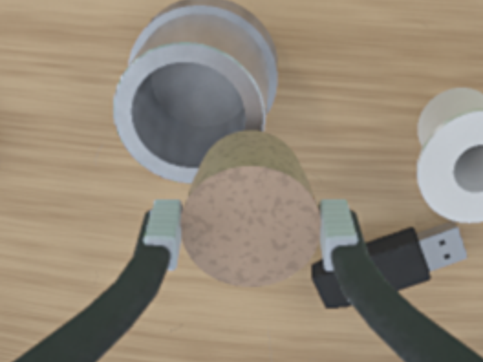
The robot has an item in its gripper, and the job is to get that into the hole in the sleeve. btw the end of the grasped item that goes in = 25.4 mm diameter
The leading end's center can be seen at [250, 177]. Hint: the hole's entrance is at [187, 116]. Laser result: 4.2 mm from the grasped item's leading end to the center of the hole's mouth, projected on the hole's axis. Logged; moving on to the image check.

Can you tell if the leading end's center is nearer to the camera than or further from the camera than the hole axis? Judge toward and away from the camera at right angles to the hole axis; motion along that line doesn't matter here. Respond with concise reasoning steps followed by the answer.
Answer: Leading end at [250, 177], hole at [187, 116]
Gap along the axis ≈ 4.2 mm
Pushed straight in, it lands at [251, 168]
Its miss has a component of 35.6 px further from the camera
Scale that way ≈ 4.0 px/mm
Offset = 35.6 / 4.0 = 8.9 mm
Final answer: further
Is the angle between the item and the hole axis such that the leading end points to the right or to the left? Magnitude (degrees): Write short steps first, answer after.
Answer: Leading end at [250, 177]
20 mm back along its center line: [250, 220]
If it were straight, that would be at [244, 224]
The difference has a component of 5.1 px to the right
At about 5.12 px/mm, that's 5.1 / 5.12 = 1.0 mm
Its back end leans asin(1.0 / 20) = 3° that way, so its leading end points to the left
Final answer: 3° left
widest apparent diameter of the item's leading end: 101 px
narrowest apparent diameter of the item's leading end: 90 px
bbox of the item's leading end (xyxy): [200, 130, 300, 220]
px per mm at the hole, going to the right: 4.5
